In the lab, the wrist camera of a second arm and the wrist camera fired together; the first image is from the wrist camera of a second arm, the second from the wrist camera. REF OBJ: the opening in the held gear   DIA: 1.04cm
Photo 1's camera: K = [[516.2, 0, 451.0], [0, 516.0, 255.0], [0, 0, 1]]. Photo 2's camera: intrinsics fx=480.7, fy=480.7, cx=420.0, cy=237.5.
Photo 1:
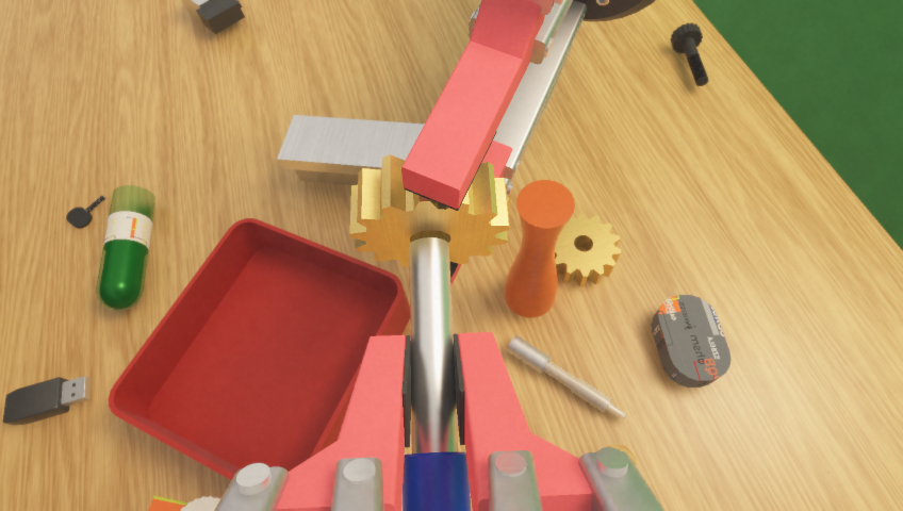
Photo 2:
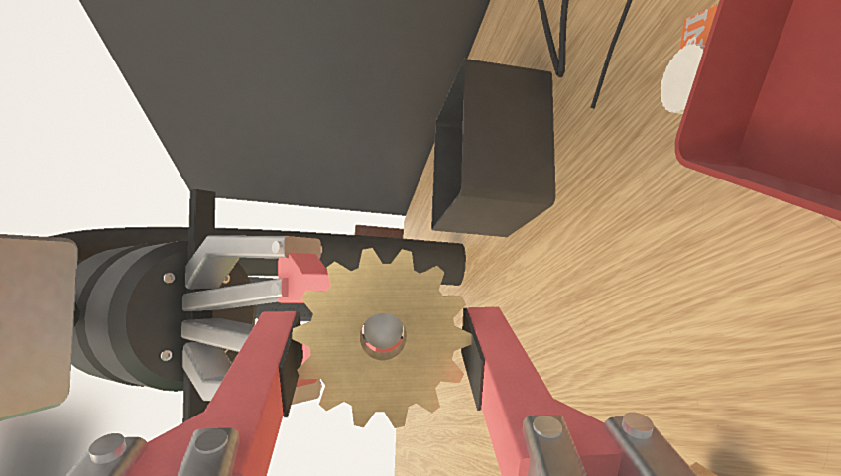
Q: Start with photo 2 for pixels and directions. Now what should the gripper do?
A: It's lined up and straight, so slide it straight on.
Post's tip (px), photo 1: (429, 245)
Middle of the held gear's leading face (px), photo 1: (430, 239)
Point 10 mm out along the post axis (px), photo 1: (428, 210)
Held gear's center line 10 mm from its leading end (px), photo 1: (429, 204)
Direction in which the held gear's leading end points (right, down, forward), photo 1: [0.04, 0.92, -0.38]
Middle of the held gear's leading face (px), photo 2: (383, 331)
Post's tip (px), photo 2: (383, 329)
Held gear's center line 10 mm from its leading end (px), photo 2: (383, 335)
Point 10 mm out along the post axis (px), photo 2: (383, 332)
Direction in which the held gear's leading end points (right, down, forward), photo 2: [-0.08, 0.11, 0.99]
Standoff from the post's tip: 1.8 mm
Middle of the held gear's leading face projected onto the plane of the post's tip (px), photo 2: (383, 330)
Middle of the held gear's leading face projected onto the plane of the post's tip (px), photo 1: (430, 245)
